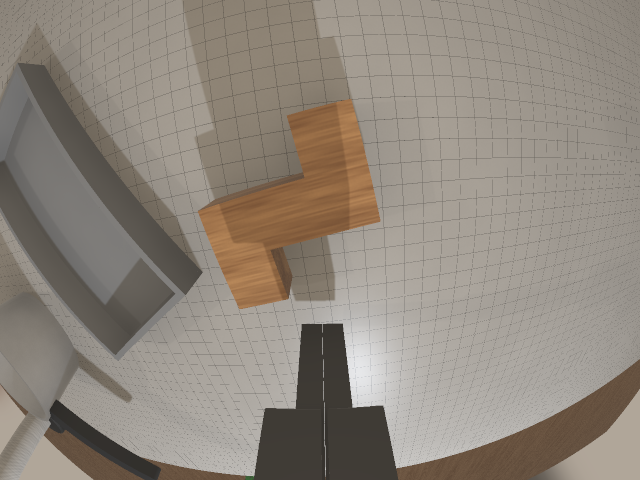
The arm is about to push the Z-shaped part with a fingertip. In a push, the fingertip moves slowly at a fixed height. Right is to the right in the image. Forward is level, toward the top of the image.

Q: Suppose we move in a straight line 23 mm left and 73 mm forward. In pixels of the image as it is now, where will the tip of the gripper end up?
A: (267, 194)

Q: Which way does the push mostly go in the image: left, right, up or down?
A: up

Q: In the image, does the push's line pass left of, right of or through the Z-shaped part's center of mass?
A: Left of it

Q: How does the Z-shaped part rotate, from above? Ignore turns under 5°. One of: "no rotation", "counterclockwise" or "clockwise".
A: clockwise

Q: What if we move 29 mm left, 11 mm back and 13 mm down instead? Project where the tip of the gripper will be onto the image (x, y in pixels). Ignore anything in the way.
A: (272, 333)
